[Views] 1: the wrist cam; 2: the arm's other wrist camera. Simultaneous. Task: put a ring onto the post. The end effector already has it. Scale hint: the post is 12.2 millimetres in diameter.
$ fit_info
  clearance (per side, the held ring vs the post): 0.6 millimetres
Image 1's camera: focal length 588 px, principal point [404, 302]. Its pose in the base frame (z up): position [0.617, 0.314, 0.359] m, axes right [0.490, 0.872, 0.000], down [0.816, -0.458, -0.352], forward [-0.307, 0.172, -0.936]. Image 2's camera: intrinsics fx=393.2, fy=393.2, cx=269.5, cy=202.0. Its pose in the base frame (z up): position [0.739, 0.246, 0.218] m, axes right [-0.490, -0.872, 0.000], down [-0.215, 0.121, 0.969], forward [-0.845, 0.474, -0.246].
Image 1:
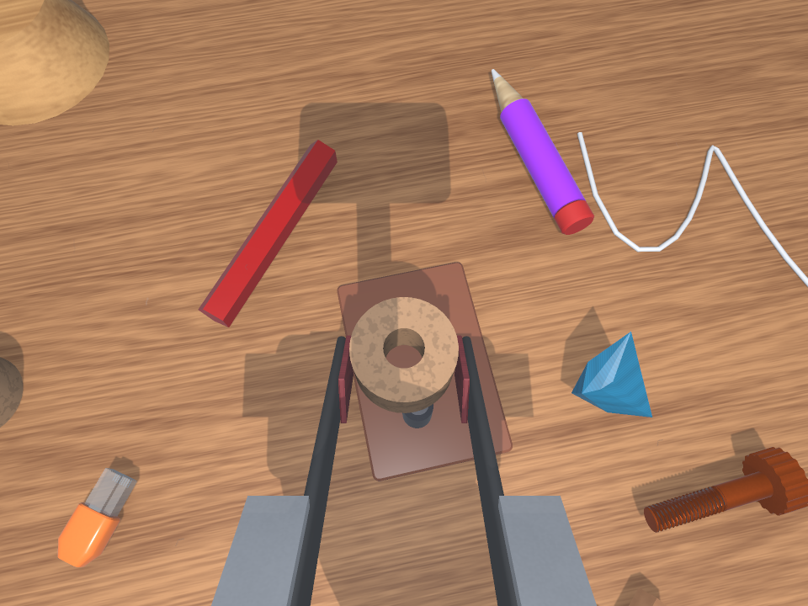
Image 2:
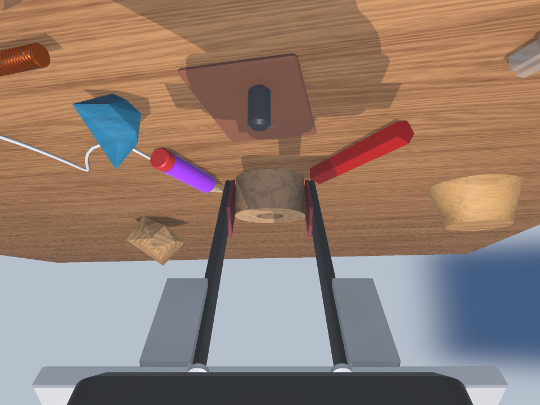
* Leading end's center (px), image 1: [404, 363]
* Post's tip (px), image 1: [418, 404]
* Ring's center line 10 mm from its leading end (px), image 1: [404, 355]
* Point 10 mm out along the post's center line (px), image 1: [418, 399]
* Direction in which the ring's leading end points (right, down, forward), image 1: [0.00, 0.35, 0.94]
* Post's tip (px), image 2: [259, 127]
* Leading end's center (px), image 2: [269, 179]
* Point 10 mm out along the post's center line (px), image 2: [259, 146]
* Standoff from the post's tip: 24 mm
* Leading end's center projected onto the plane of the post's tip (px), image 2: [269, 136]
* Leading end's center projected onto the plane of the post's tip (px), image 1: [404, 379]

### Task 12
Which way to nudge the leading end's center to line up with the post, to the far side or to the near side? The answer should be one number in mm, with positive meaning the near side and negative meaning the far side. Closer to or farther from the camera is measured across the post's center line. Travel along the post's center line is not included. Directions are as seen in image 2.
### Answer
10

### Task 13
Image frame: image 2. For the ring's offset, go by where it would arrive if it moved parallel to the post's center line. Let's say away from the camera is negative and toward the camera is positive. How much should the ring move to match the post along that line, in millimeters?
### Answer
+10 mm

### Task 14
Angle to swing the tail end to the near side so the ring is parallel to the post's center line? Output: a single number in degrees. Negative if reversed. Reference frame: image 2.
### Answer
0

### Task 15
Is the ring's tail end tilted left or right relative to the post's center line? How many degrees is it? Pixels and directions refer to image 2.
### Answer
0°
